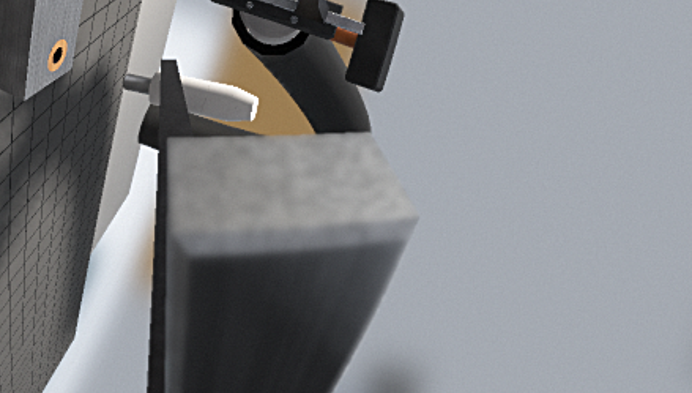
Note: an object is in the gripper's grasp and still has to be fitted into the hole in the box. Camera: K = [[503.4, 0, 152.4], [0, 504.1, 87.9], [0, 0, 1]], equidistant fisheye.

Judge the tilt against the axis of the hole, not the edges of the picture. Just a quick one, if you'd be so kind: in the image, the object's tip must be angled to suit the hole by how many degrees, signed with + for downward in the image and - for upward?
-10°
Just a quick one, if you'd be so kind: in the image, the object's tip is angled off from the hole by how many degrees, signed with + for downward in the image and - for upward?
+10°
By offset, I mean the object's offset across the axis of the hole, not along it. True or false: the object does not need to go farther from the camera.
True
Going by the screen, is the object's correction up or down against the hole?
The correction is down on the screen.
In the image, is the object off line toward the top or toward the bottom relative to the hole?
Toward the top
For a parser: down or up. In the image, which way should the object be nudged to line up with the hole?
down
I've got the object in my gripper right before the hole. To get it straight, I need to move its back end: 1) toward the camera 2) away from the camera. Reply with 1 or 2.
2
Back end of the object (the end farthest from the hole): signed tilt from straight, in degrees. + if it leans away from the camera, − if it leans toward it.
-8°
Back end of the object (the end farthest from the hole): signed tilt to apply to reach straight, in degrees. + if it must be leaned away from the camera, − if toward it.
8°
